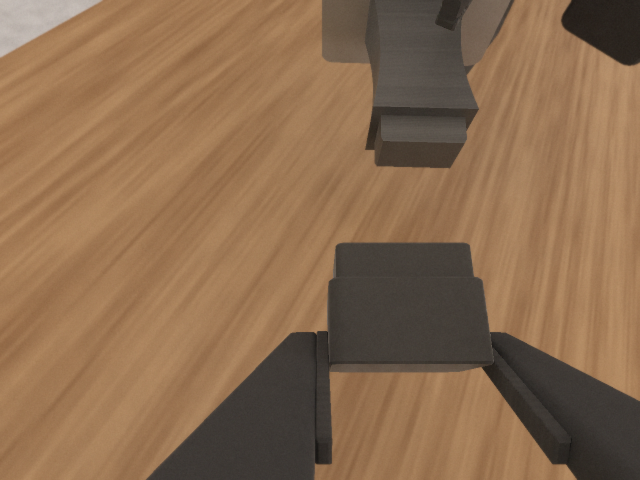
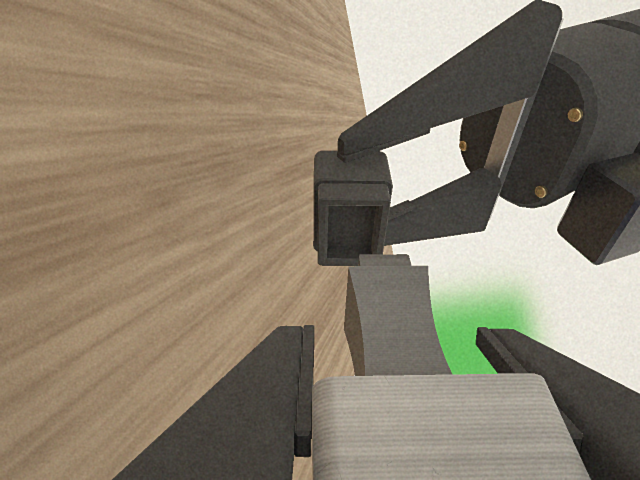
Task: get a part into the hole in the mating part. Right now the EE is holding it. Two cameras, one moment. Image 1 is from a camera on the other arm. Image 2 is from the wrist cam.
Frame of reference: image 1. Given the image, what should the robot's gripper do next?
Tilt the part's rear end 2.1 degrees left, pivoting on its tip. Shift the part 7.0 mm left and 4.2 mm away from the camera. Then push it straight in.
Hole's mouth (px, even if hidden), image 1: (395, 258)
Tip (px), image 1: (418, 155)
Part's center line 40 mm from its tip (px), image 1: (411, 21)
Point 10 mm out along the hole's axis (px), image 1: (392, 217)
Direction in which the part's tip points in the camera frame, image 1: [-0.03, 0.95, -0.33]
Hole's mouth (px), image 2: (351, 235)
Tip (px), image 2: (379, 280)
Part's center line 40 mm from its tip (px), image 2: (407, 436)
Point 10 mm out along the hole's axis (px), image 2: (353, 258)
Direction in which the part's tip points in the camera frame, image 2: [-0.02, -0.66, 0.75]
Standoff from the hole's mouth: 23.4 mm
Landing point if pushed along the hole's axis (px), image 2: (372, 221)
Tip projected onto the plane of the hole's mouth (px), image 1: (427, 249)
